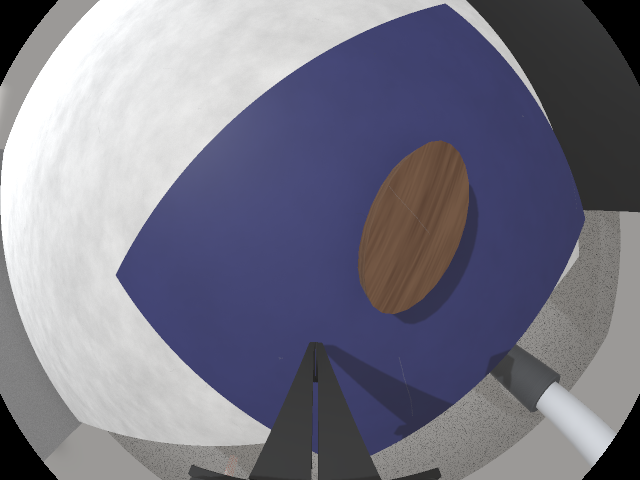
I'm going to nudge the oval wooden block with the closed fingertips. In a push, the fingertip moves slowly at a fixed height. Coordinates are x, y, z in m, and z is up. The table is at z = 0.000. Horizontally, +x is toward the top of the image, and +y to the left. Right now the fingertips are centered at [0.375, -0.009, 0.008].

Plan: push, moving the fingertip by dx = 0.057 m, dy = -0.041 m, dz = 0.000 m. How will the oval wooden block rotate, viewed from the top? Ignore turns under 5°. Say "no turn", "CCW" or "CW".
no turn

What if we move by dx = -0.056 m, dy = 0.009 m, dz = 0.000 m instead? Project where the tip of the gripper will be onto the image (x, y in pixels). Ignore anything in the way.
[306, 392]

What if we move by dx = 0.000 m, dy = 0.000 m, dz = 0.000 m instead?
[315, 343]

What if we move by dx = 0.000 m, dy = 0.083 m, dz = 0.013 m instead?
[212, 344]
